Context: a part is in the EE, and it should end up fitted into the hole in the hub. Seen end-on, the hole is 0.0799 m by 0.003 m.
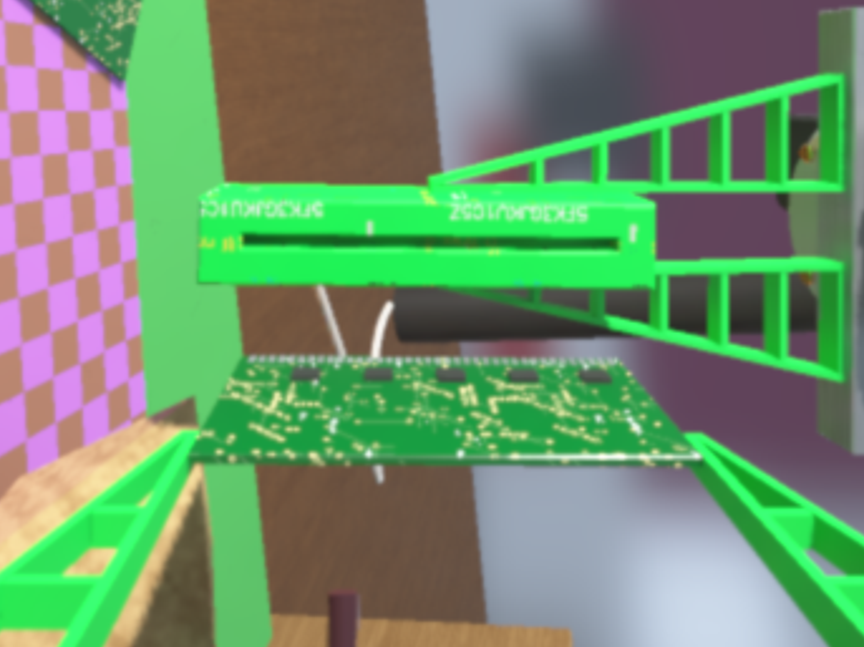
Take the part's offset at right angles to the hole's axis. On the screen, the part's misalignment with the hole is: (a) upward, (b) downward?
(b) downward
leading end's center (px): (431, 360)
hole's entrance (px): (431, 243)
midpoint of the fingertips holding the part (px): (443, 445)
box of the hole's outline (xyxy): [243, 233, 616, 252]
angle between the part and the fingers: 0°

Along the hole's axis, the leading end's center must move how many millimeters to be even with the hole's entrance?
Unclear when looking along the axis: roughly 0 to 17 mm. A side view would settle it.
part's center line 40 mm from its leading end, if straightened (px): (443, 440)
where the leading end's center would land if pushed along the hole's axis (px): (430, 358)
